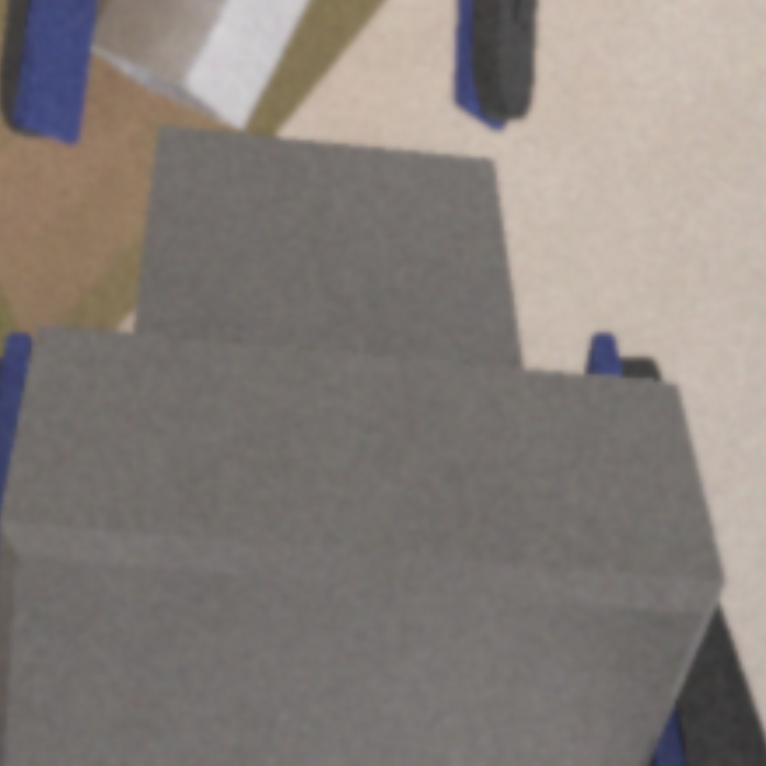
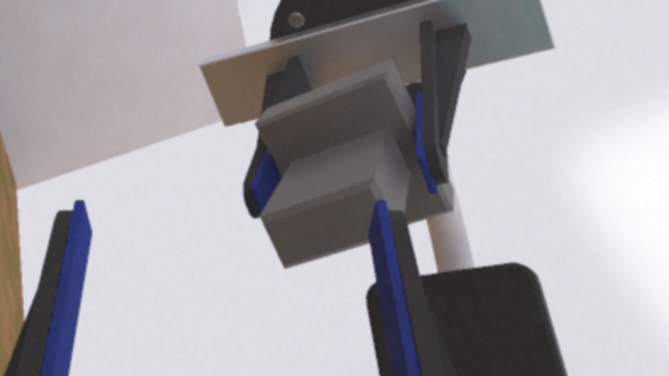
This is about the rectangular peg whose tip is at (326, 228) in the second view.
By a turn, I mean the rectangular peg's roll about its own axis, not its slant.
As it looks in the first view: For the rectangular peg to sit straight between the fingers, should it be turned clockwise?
no
